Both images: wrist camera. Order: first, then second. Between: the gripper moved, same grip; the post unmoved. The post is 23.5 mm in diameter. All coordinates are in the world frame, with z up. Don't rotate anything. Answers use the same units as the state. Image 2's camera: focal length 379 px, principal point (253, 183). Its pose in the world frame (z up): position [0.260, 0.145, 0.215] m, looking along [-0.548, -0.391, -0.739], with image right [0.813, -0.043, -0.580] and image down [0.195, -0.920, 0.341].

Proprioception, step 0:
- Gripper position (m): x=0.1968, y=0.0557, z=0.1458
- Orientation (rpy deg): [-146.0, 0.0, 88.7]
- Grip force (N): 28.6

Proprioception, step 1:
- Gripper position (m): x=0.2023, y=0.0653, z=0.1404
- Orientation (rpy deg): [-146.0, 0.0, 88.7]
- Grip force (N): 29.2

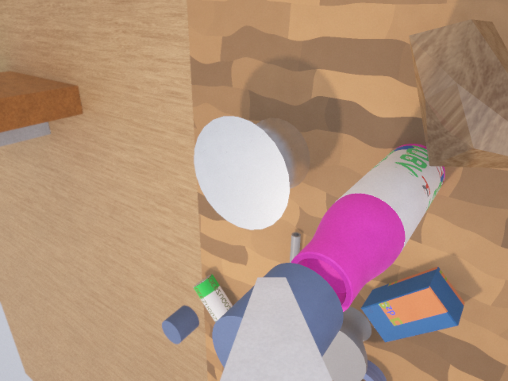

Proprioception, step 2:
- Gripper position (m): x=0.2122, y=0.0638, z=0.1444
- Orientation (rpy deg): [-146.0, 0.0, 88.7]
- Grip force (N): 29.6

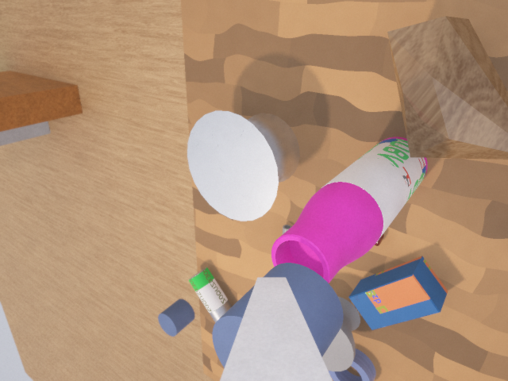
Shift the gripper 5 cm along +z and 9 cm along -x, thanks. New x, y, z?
x=0.1222, y=0.0638, z=0.1944
